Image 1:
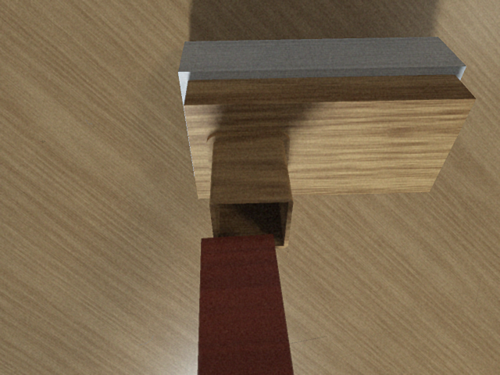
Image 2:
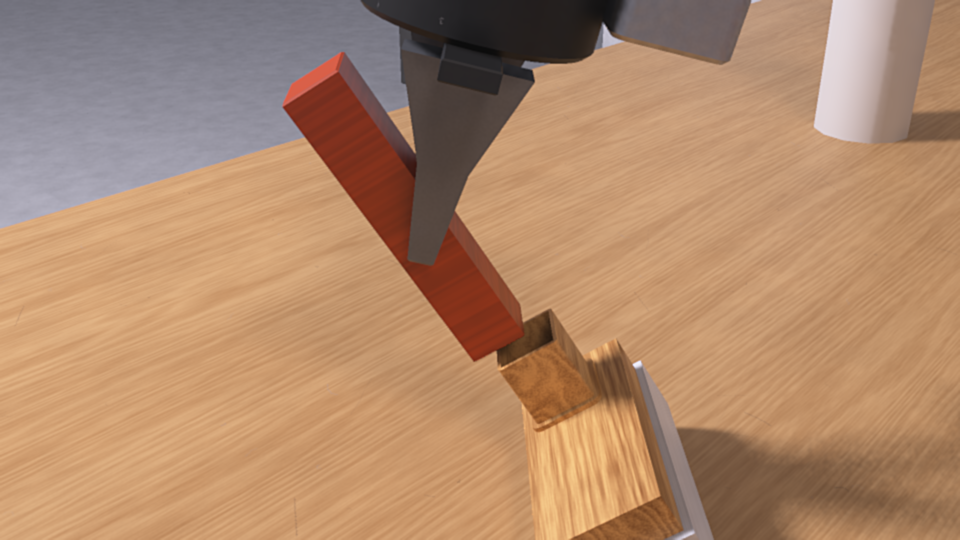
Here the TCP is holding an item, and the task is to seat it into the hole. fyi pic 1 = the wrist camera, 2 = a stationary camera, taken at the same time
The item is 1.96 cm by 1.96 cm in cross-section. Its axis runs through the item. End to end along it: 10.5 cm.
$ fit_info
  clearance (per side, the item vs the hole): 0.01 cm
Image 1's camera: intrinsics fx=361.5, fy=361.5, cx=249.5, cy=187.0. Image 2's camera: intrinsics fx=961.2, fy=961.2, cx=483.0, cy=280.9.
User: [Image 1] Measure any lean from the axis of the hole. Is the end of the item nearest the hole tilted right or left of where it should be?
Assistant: left
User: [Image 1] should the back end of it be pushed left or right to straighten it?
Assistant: left
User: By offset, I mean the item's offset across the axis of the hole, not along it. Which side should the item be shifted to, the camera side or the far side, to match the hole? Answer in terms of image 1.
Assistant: The camera side, 7.8 mm.
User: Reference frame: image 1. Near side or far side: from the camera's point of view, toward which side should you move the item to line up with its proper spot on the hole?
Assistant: Near side
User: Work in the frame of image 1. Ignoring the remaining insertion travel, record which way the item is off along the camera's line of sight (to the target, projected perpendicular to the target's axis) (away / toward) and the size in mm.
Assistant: Away, 7.8 mm
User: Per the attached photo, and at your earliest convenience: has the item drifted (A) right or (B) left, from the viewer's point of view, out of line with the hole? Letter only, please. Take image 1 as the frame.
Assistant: B
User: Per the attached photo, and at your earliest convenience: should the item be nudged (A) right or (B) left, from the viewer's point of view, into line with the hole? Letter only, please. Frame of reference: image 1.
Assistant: A
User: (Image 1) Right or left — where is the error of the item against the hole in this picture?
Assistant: Left
